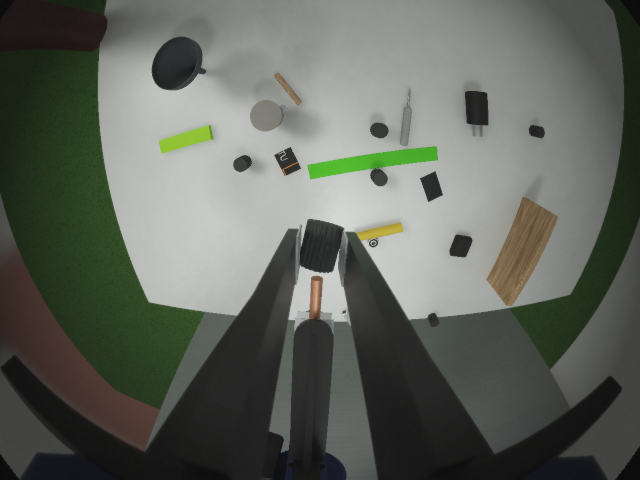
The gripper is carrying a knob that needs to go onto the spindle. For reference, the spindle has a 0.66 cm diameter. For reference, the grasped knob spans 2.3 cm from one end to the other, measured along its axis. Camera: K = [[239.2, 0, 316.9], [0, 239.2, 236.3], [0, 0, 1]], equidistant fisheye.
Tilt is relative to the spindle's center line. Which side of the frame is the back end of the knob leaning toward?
Right
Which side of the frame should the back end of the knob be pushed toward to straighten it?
Left
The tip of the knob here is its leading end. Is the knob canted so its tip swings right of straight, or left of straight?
Left
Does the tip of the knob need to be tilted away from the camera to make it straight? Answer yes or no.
yes
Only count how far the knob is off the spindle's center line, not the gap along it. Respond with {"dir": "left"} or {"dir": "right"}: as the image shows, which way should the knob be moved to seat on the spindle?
{"dir": "right"}
